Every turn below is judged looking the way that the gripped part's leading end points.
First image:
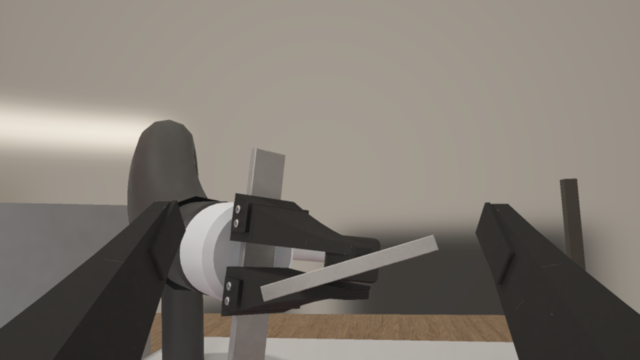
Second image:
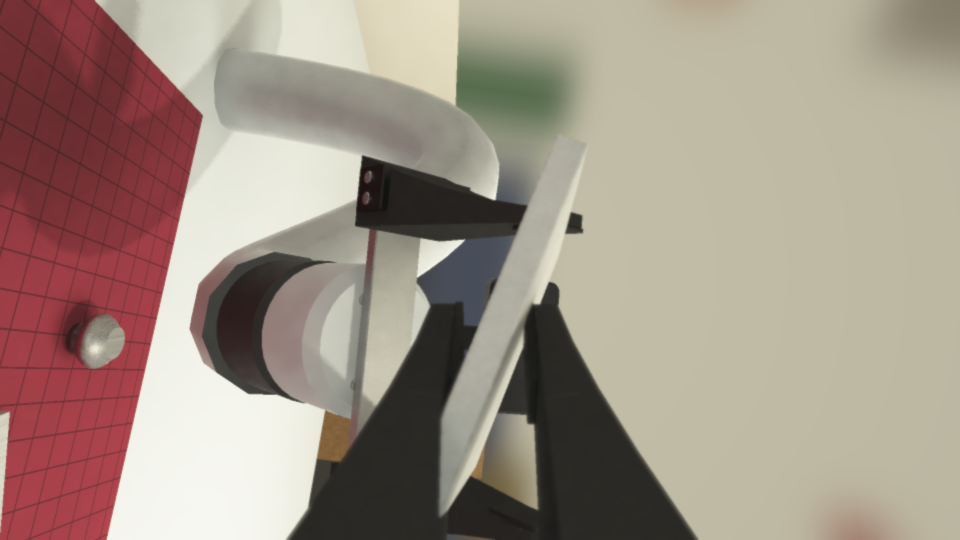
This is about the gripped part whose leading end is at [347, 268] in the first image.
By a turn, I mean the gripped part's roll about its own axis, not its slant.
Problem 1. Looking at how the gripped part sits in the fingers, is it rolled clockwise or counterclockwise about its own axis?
clockwise
